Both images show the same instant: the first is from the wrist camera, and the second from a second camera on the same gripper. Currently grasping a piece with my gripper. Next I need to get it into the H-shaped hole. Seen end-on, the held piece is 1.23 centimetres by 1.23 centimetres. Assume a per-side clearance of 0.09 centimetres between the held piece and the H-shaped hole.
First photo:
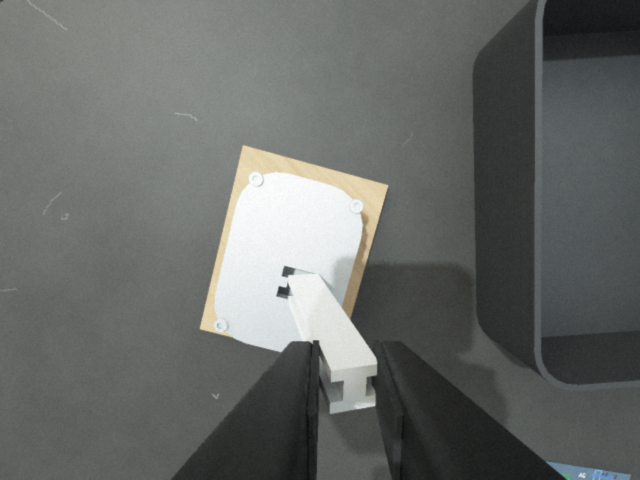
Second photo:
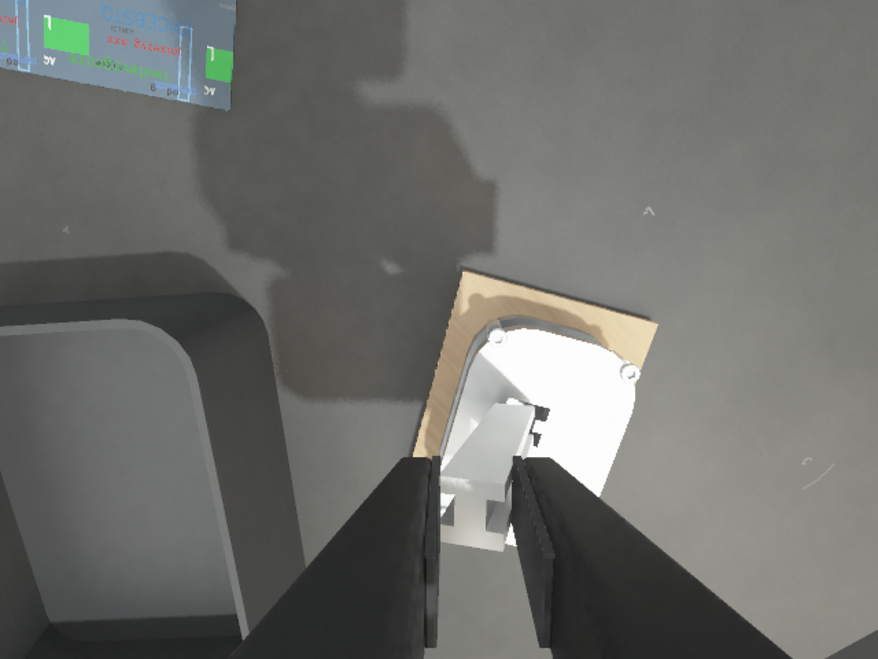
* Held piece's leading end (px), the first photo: (303, 288)
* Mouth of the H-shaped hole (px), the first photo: (295, 285)
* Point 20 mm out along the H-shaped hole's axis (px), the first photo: (291, 297)
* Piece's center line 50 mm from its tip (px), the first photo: (338, 356)
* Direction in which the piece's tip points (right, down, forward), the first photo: [-0.26, -0.27, 0.93]
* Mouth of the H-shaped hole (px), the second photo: (523, 422)
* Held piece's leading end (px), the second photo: (514, 423)
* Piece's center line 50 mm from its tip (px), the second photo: (484, 484)
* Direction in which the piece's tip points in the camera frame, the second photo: [0.26, -0.06, 0.96]
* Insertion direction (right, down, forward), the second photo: [0.02, -0.23, 0.97]
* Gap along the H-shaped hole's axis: 3 mm
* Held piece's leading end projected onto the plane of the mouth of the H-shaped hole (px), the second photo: (513, 420)
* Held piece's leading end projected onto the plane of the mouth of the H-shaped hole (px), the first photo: (303, 287)
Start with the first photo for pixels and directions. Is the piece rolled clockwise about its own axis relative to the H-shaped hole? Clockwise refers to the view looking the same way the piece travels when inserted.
No
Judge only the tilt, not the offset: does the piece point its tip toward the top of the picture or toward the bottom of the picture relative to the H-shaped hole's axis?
Up
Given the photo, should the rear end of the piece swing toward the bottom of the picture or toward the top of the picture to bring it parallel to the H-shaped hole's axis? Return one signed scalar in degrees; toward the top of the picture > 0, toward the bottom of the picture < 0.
10
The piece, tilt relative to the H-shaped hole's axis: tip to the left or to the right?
Left
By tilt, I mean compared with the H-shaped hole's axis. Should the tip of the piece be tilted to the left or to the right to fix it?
The tip should be tilted to the right.
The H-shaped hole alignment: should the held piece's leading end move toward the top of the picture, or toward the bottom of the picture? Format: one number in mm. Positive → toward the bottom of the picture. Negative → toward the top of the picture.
-1
